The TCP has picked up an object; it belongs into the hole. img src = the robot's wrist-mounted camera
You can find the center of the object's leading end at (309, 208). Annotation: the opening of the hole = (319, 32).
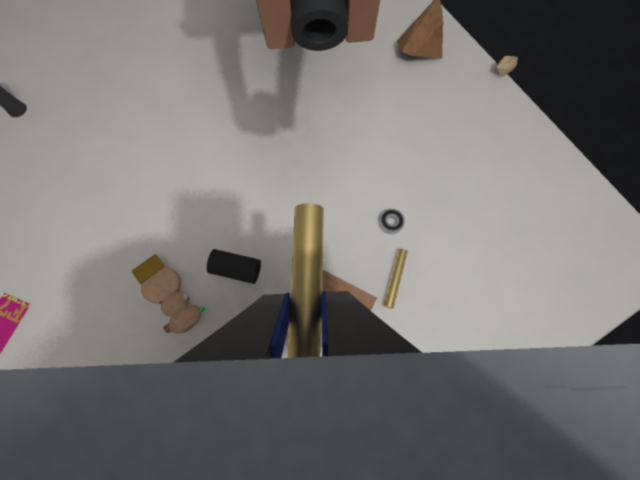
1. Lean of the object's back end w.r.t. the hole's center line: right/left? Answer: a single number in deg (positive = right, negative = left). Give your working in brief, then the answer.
Tip at (309, 208)
30 mm back along its center line: (305, 307)
If it were straight, that would be at (313, 307)
The difference has a component of 7.3 px left
At about 3.45 px/mm, that's 7.3 / 3.45 = 2.1 mm
Its back end leans asin(2.1 / 30) = 4° that way, so its tip points right
Final answer: -4
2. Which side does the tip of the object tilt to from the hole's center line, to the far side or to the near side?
far side
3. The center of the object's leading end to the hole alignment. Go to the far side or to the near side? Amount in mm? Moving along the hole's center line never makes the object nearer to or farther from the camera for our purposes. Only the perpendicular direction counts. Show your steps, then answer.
Tip at (309, 208), hole at (319, 32)
Gap along the axis ≈ 59.7 mm
Pushed straight in, it lands at (301, 33)
Its miss has a component of 0.2 px to the far side
Scale that way ≈ 2.17 px/mm
Offset = 0.2 / 2.17 = 0.1 mm
Final answer: 0.1 mm to the near side
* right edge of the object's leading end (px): (324, 209)
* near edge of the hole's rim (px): (319, 20)
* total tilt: 9°
